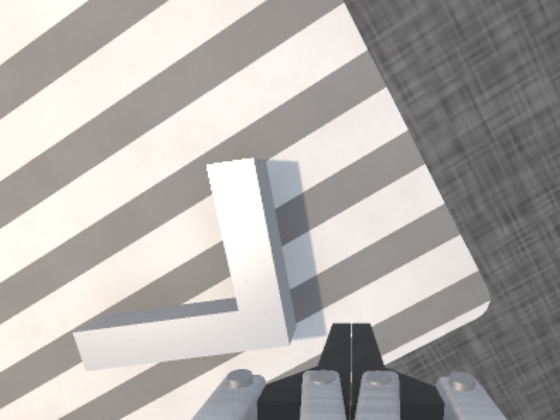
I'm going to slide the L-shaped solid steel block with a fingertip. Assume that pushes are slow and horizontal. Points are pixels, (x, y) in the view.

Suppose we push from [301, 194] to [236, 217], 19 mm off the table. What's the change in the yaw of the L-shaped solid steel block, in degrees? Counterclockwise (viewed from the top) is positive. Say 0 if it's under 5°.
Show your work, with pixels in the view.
In the view, it goes mostly left.
The center of mass is at [214, 293].
The push's line passes above the center of mass.
Pushing left, above the center of mass, turns it counterclockwise.
Answer: 11
